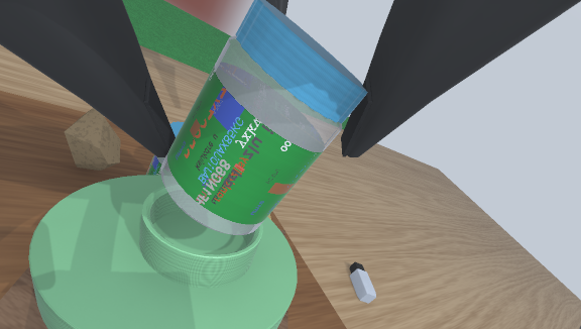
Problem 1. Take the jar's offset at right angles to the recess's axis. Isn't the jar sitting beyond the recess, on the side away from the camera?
No

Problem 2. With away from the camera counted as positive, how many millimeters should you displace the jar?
16 mm

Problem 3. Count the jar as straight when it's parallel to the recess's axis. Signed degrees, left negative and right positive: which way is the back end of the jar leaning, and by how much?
+18°

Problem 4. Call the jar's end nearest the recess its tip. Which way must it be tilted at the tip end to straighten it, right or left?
right
